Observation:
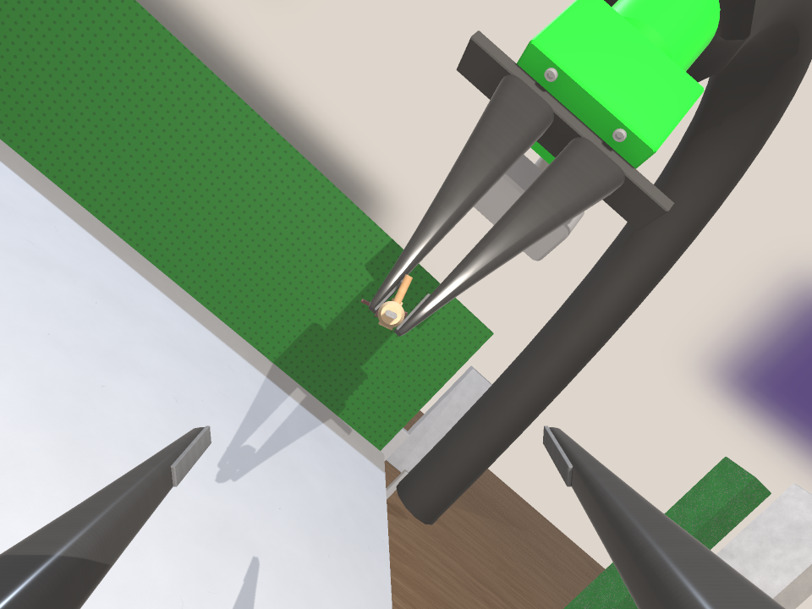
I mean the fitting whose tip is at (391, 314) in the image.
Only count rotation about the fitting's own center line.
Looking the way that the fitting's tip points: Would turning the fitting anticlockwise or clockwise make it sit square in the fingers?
anticlockwise
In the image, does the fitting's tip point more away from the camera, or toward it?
toward
